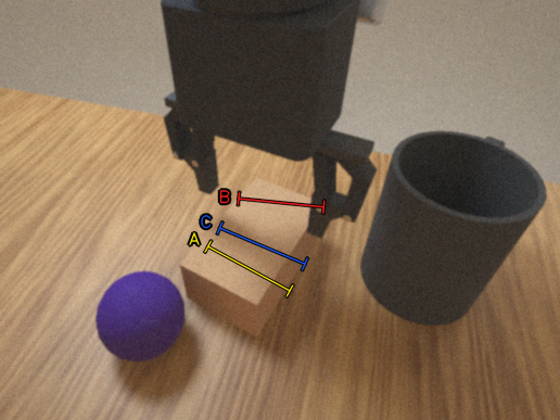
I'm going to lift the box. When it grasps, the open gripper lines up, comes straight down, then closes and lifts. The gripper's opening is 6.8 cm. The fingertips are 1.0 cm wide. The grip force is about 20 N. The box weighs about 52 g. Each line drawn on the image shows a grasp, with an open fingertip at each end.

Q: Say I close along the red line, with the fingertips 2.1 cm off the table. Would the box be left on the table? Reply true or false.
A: true
